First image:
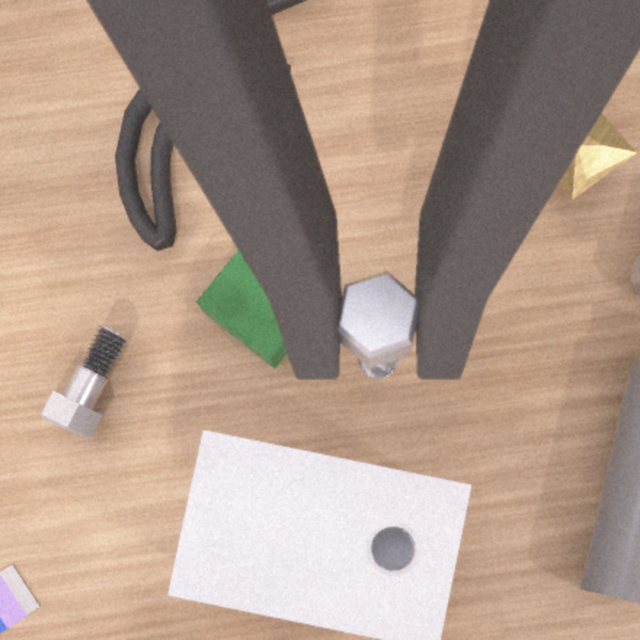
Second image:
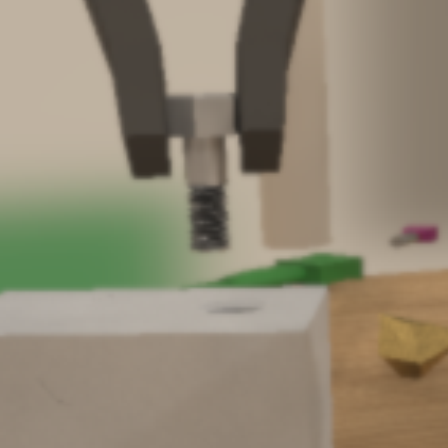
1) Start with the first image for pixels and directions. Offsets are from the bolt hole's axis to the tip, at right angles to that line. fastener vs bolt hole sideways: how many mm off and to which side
3 mm, left
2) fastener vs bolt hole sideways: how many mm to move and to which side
3 mm, right
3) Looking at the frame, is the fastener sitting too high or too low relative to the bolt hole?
Too high
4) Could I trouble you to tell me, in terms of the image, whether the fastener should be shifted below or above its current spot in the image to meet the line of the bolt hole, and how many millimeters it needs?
Below, 37 mm
